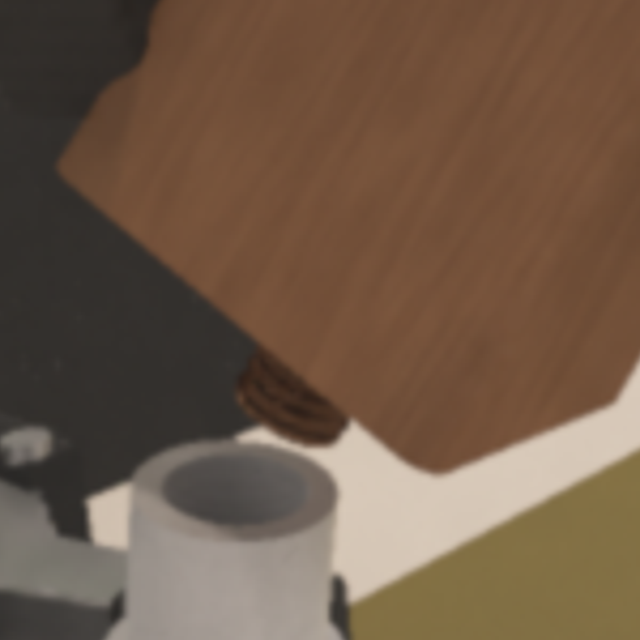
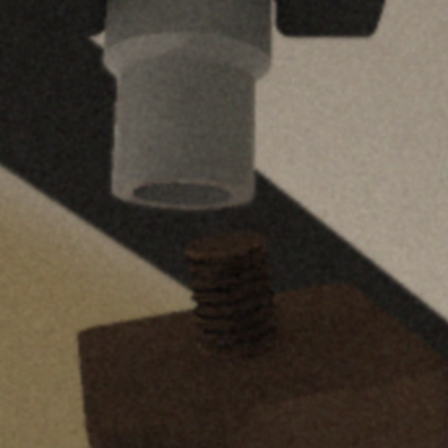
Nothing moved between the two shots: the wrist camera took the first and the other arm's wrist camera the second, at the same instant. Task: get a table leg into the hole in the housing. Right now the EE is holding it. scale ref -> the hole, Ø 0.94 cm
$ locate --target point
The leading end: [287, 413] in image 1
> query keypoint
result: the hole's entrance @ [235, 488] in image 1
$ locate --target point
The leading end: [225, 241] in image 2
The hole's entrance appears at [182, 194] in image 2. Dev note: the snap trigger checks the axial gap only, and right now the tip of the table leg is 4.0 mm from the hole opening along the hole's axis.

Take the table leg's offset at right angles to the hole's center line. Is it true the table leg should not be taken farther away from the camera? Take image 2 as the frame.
Yes
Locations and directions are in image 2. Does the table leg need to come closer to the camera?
Yes.
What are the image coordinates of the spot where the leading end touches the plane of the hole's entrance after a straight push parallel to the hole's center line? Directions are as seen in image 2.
[226, 198]
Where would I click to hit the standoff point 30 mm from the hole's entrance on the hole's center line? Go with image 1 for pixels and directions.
[262, 32]
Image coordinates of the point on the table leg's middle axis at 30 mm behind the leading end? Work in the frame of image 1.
[521, 24]
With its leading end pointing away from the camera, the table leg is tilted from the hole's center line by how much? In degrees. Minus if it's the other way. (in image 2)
-22
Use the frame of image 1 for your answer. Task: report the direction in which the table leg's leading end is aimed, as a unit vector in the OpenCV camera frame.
[-0.52, 0.80, 0.30]
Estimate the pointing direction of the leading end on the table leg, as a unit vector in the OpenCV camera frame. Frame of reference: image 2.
[-0.14, -0.99, -0.09]
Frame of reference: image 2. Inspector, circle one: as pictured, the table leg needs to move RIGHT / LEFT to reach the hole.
Left
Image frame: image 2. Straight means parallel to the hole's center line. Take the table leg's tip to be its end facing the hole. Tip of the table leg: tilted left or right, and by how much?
Left by 10°
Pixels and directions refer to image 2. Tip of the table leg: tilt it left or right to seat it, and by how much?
Right by 10°
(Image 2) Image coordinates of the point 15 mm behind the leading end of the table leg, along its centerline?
[247, 397]
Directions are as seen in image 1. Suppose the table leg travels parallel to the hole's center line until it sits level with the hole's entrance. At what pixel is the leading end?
[283, 467]
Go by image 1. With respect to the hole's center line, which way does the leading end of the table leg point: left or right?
Left
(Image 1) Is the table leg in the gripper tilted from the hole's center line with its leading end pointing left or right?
Left
